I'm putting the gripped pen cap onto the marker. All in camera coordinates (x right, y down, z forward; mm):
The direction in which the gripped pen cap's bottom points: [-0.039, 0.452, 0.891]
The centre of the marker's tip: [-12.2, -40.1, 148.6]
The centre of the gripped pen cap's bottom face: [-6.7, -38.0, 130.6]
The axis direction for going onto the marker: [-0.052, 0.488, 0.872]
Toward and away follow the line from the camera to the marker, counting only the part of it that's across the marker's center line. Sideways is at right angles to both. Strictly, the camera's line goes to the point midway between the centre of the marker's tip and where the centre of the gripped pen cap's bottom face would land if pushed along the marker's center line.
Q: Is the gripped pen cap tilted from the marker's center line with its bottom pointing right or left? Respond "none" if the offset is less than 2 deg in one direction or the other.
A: none
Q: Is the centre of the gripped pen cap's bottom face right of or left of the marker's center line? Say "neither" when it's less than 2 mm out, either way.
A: right
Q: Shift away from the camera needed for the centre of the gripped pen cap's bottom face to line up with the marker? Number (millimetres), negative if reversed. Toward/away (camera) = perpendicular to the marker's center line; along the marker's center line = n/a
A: 10.8
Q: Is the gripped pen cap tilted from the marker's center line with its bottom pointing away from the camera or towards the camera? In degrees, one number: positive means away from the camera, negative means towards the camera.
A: 2
